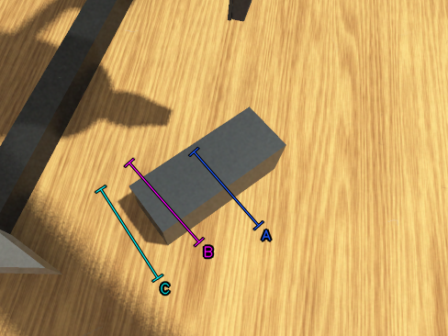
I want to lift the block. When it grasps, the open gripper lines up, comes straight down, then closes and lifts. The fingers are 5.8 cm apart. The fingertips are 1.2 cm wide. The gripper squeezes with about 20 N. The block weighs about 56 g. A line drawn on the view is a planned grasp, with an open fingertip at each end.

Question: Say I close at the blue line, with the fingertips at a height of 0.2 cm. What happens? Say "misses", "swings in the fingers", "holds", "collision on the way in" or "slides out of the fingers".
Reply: holds
